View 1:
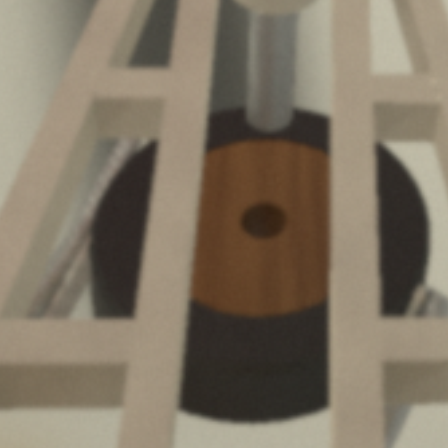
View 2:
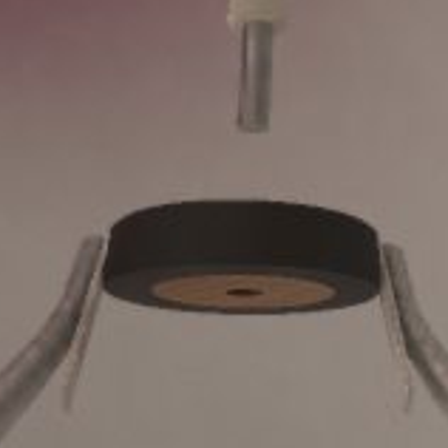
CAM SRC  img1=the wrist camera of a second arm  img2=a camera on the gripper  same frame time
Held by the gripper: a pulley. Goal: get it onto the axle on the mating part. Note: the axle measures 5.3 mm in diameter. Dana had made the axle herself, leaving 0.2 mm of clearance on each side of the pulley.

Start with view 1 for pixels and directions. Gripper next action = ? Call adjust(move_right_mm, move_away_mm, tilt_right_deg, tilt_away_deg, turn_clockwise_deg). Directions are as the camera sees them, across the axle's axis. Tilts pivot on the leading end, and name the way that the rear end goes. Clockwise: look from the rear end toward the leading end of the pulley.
adjust(0.0, 0.0, 0, 0, 0)
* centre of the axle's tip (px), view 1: (269, 114)
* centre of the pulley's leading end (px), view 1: (264, 220)
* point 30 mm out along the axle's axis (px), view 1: (260, 290)
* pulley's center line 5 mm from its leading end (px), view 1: (262, 249)
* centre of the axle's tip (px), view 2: (252, 128)
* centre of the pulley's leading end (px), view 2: (247, 233)
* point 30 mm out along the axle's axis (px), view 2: (242, 316)
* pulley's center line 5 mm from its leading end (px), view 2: (245, 265)
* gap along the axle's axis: 17.4 mm
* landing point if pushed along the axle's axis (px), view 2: (252, 128)
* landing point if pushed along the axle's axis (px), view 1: (269, 114)
